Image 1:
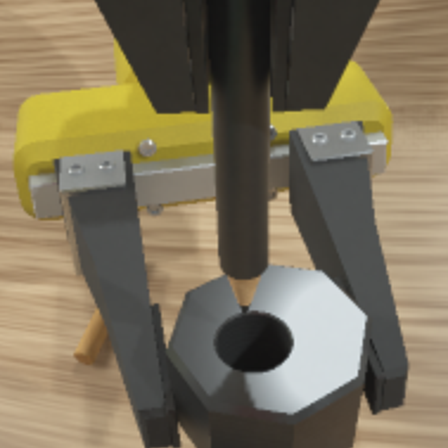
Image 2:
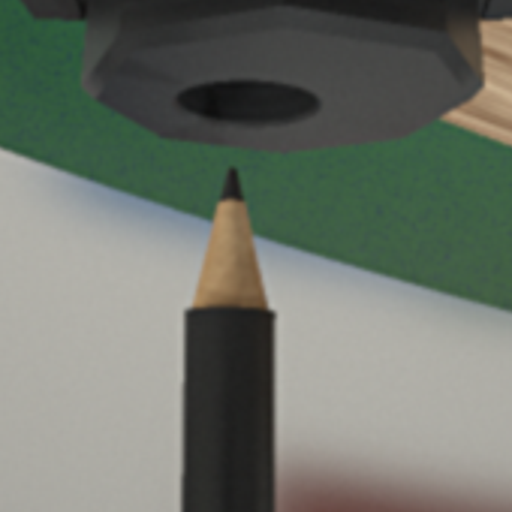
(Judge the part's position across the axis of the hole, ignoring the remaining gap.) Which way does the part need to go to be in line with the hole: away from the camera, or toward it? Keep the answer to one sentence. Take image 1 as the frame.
It needs to go toward the camera.
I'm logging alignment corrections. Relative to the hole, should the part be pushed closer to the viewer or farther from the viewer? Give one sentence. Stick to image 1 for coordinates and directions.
It should be pushed closer to the viewer.
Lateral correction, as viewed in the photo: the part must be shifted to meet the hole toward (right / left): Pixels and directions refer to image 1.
Right
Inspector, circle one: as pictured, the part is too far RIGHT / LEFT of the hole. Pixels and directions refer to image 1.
Left
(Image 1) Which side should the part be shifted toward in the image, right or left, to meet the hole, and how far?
Right, 1.5 mm
